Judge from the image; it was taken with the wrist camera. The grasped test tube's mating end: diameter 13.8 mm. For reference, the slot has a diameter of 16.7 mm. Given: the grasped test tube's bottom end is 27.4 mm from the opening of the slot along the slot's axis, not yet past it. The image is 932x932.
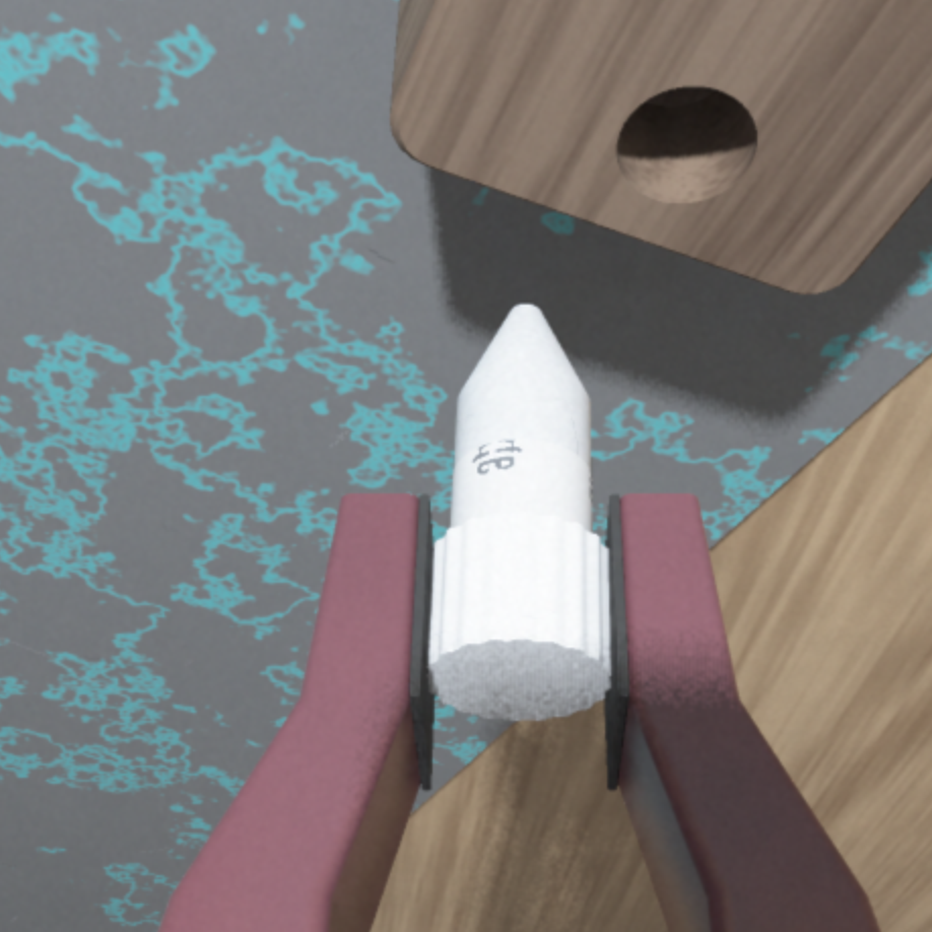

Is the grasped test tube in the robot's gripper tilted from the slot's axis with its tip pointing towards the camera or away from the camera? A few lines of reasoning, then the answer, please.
Tip at (525, 315)
30 mm back along its center line: (520, 553)
If it were straight, that would be at (526, 538)
The difference has a component of 15.6 px away from the camera
At about 6.26 px/mm, that's 15.6 / 6.26 = 2.5 mm
Its rear end leans asin(2.5 / 30) = 5° that way, so its tip points towards the camera
Answer: towards
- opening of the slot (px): (686, 147)
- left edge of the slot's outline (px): (616, 152)
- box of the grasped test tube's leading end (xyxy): [509, 304, 541, 325]
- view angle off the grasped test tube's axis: 49°
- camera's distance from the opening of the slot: 17.2 cm
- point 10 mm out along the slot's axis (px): (692, 203)
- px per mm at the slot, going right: 8.5
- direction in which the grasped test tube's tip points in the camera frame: [0.02, -0.87, 0.49]
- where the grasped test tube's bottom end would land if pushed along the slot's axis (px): (525, 152)
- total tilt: 5°
